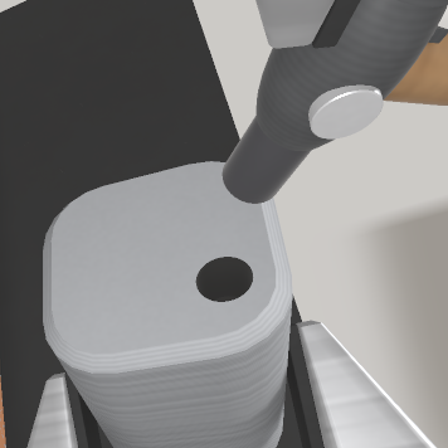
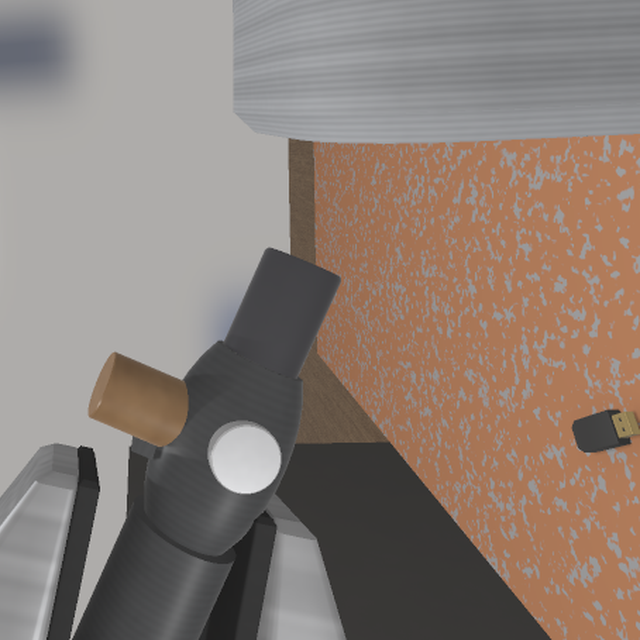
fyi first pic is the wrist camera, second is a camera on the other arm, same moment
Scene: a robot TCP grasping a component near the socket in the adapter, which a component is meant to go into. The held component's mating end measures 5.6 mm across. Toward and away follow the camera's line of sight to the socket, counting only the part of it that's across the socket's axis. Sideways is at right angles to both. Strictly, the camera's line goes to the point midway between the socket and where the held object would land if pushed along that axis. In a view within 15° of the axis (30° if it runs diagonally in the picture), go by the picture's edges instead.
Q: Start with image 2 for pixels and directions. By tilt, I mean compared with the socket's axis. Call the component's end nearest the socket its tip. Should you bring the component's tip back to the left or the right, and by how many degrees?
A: The left, 21°
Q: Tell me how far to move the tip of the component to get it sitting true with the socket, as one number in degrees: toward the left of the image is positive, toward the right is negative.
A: 21°
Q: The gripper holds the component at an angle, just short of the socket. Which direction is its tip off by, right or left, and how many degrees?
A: Right, 21 degrees
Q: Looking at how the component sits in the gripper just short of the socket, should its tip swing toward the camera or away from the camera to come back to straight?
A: Its tip should swing 18° toward the camera.
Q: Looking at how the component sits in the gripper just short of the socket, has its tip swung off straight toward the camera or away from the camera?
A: Its tip has swung 18° away from the camera.
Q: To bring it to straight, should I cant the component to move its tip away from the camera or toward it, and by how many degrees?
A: Tip toward the camera, 18°
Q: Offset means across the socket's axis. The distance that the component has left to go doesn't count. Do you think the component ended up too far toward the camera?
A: No
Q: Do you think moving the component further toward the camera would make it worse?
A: No
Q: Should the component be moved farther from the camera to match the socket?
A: No
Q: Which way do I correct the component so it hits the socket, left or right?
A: right
